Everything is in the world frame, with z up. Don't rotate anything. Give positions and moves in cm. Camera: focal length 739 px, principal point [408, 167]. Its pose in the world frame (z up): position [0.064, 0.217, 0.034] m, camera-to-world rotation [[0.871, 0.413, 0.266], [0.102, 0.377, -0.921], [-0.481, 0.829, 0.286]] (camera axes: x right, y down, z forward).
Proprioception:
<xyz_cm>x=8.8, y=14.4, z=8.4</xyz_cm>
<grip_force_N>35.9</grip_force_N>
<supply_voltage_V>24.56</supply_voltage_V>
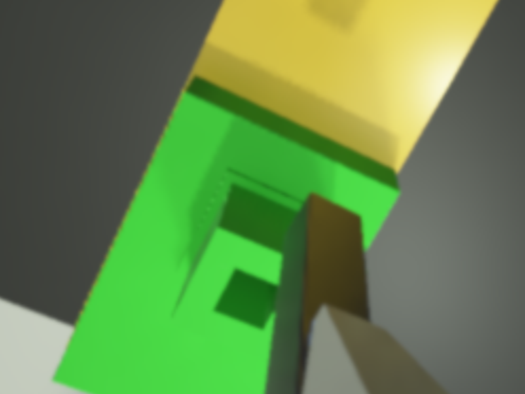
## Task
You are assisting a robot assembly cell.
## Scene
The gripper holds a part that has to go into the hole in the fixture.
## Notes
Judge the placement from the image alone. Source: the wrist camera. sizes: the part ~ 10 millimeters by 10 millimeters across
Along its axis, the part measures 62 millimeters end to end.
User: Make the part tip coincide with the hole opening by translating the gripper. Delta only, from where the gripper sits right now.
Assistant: x=-0.3, y=-1.1, z=2.5
